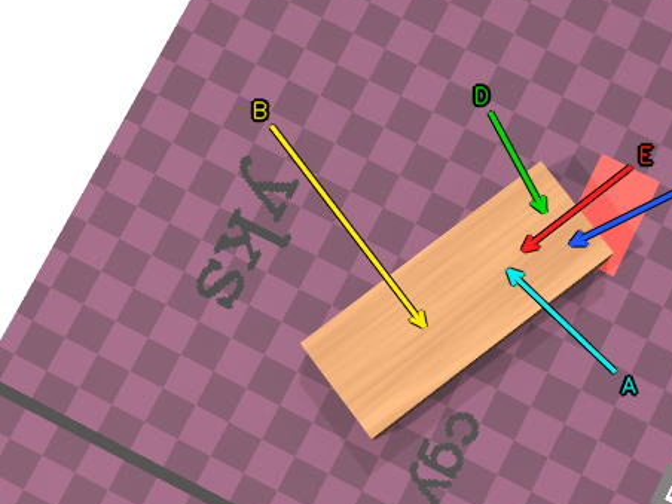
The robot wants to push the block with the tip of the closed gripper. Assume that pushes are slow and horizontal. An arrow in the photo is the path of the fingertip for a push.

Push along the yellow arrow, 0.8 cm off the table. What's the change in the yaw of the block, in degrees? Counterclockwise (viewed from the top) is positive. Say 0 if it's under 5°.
29
